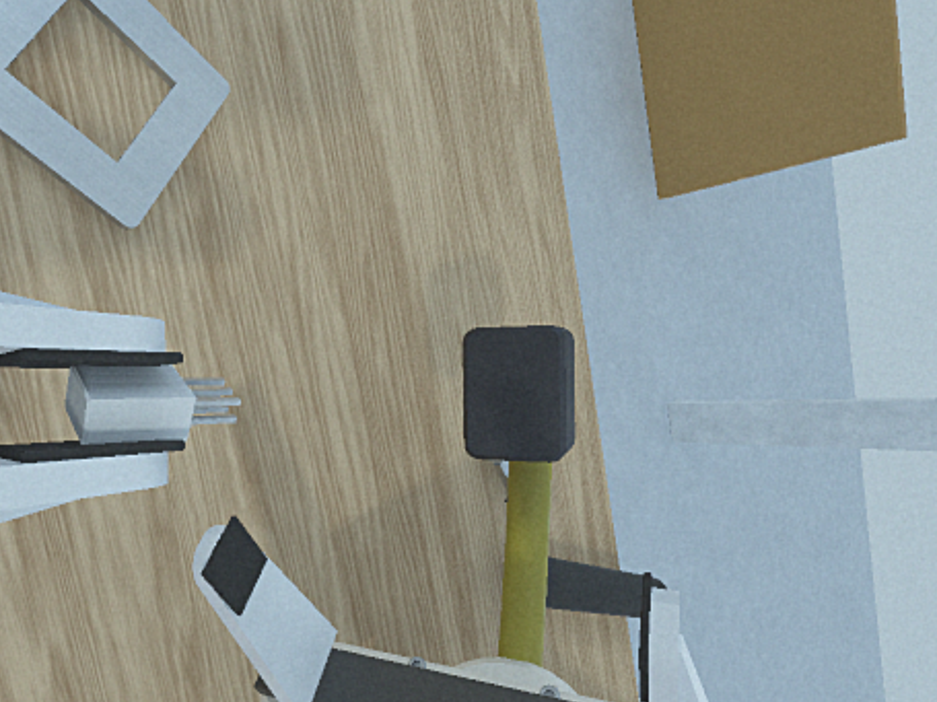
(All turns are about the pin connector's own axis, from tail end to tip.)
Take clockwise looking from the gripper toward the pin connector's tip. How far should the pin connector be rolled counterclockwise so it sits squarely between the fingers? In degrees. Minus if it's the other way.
+31

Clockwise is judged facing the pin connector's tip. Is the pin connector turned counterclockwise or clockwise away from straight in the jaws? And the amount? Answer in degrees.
31° counterclockwise

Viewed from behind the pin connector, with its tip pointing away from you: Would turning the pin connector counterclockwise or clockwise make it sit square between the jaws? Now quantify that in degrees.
31° counterclockwise
